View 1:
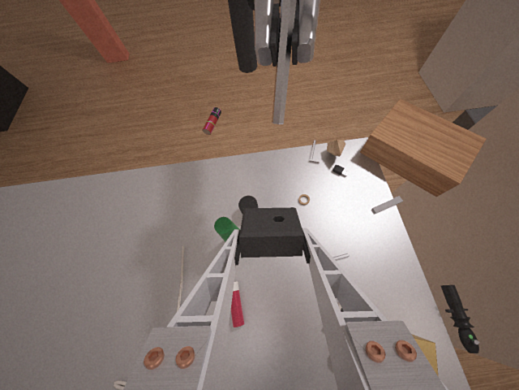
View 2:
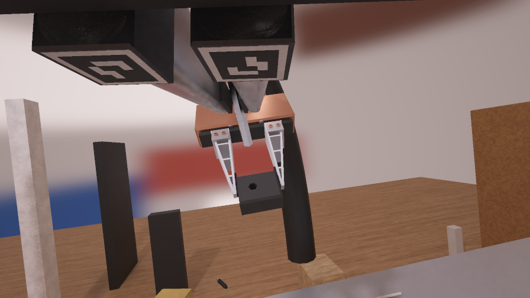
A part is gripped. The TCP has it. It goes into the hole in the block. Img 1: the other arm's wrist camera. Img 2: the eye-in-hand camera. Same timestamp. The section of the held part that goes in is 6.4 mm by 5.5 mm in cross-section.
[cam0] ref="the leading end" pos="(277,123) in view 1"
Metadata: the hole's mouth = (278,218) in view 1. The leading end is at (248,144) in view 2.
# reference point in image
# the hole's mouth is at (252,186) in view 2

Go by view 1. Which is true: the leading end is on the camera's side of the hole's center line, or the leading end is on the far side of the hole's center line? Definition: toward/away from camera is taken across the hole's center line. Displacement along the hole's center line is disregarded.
far side
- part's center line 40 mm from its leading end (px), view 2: (234,88)
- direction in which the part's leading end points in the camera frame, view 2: [0.14, 0.74, 0.66]
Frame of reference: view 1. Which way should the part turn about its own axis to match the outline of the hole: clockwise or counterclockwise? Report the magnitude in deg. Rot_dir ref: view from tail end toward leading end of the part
Can't tell exactly from this view: somewhere between 12 deg counterclockwise and 50 deg counterclockwise. I'd look again from closer, or from another side.
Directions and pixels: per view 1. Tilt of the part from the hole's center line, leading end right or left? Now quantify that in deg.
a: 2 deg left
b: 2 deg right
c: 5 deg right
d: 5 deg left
d
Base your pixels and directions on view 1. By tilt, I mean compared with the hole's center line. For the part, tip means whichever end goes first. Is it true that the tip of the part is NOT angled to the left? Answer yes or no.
no
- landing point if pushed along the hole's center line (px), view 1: (276,211)
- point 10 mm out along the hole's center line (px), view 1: (278,203)
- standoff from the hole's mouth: 51.9 mm
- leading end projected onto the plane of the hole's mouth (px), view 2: (255,194)
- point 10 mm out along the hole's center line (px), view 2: (251,177)
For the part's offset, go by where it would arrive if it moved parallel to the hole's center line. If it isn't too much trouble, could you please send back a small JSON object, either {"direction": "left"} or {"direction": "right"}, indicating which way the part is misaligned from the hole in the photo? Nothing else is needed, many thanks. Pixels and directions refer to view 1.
{"direction": "left"}
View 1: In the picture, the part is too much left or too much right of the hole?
Too much left
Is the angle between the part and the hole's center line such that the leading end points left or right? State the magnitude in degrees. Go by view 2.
right, 5 deg
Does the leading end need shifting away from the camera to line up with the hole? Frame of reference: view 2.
yes
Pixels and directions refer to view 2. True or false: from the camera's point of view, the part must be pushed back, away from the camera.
True
